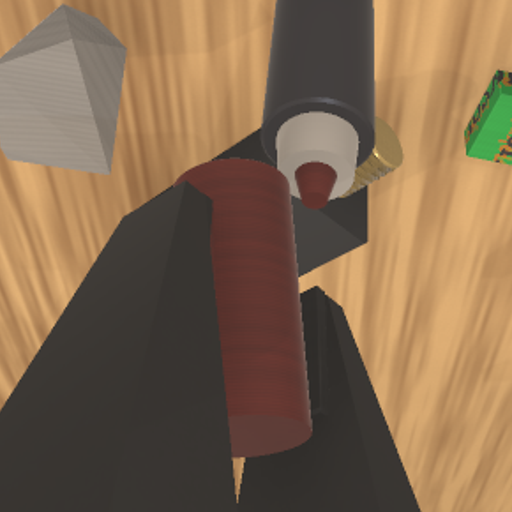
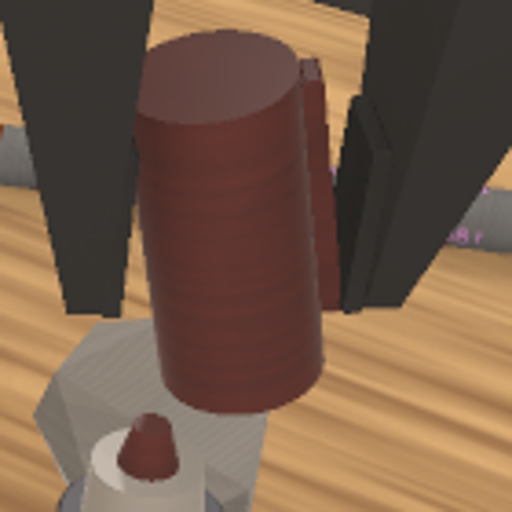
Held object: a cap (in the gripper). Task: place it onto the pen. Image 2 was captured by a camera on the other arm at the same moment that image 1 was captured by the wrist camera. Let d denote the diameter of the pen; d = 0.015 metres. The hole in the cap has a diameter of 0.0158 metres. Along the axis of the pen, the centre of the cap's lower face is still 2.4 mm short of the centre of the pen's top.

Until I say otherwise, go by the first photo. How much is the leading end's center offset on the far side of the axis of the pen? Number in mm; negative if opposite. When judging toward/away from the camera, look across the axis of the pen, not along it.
-3
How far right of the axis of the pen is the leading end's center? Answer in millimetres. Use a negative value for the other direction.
-14
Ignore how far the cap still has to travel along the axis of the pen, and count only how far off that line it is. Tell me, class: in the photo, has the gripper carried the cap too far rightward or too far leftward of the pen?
It has carried it too far leftward.
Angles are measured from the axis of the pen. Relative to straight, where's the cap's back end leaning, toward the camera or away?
It's leaning away from the camera.
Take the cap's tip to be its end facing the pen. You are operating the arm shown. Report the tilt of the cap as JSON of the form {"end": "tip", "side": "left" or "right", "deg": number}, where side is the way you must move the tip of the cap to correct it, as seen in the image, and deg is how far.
{"end": "tip", "side": "right", "deg": 8}
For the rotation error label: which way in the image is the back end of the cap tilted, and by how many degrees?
Right, 8°
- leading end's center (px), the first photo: (231, 190)
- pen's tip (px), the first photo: (314, 200)
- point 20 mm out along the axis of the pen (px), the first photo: (309, 299)
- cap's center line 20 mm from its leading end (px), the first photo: (236, 301)
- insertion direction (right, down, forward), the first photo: [0.07, -0.73, 0.68]
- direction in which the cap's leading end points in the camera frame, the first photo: [-0.07, -0.82, 0.56]
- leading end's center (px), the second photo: (242, 365)
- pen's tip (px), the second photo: (152, 424)
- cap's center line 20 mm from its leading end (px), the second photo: (226, 229)
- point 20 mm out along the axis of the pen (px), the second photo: (167, 284)
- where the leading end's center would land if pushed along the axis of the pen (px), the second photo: (239, 381)
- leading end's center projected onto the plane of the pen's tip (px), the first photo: (232, 179)
